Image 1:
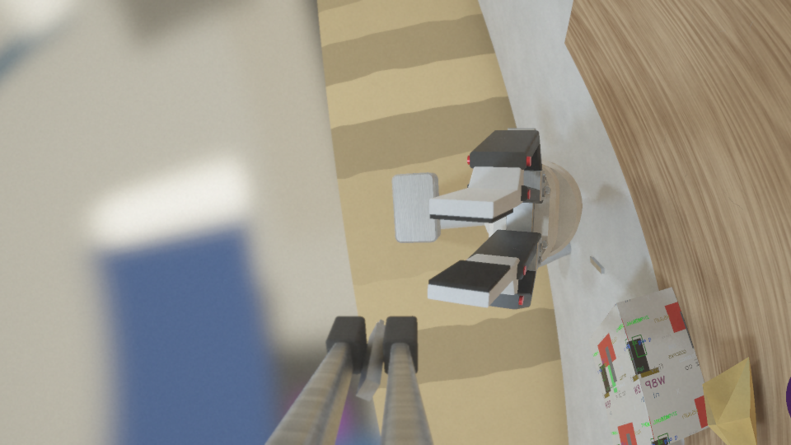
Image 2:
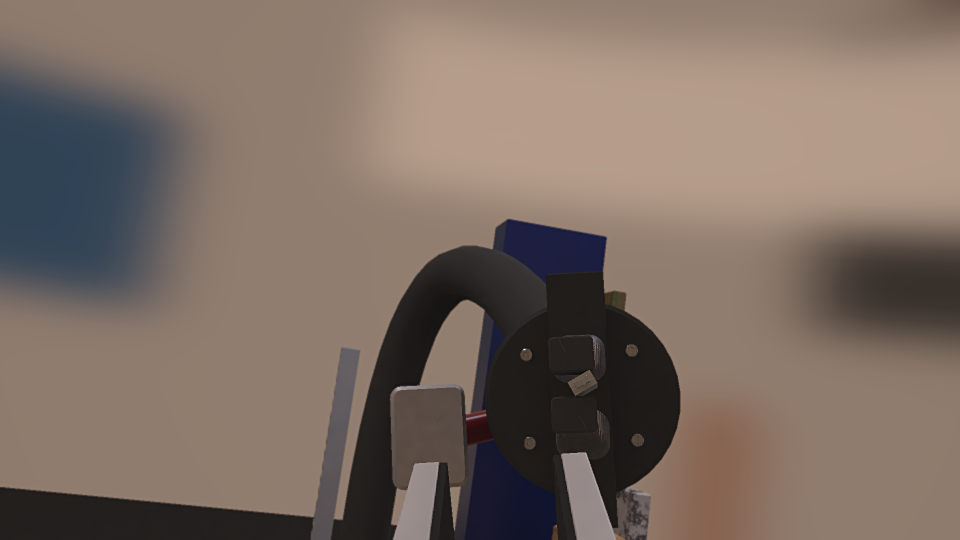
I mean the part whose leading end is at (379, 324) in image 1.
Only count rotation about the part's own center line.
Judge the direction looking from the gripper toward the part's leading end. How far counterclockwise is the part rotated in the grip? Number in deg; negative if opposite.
-28
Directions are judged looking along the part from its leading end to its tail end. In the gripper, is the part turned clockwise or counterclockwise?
counterclockwise
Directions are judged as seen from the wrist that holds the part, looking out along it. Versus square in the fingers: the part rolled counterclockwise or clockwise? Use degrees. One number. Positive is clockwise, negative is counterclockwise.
28
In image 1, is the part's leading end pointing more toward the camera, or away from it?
away
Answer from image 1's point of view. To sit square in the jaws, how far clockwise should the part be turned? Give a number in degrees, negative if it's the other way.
-28
